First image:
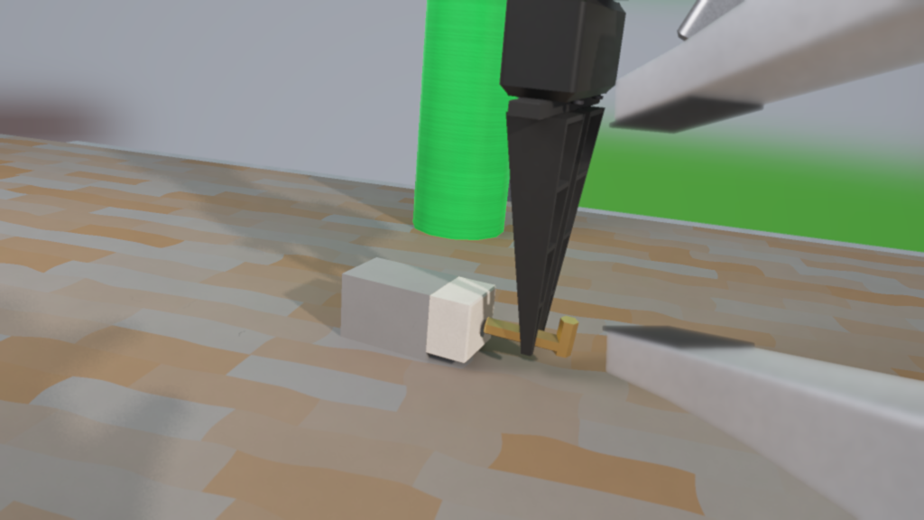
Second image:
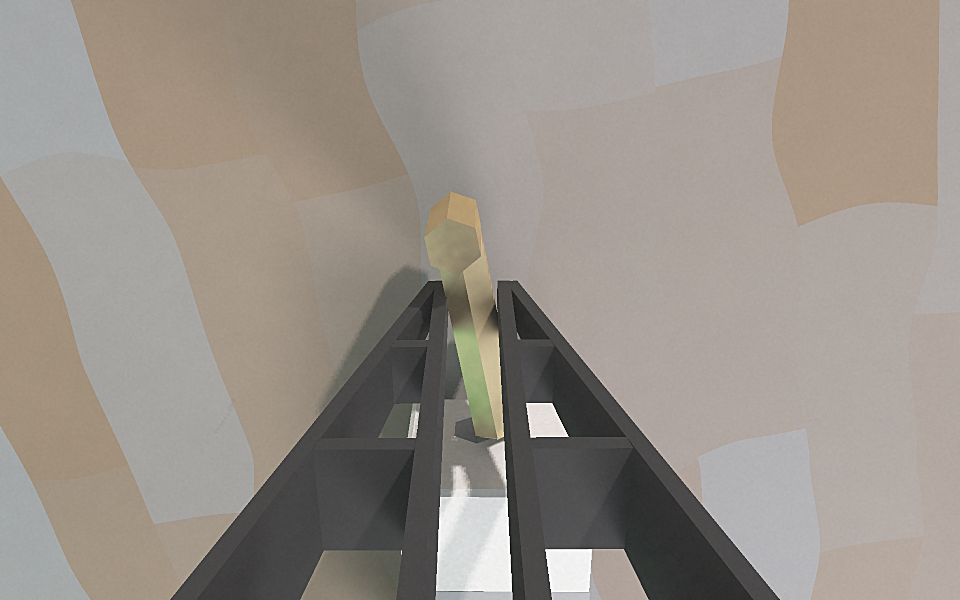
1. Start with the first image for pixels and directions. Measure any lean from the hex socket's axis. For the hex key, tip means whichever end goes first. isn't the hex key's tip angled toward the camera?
yes
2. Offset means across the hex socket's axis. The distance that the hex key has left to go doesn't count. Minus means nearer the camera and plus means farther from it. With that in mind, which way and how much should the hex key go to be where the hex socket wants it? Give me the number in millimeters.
+5.0 mm
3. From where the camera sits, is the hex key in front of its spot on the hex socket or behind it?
in front
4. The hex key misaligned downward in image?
No
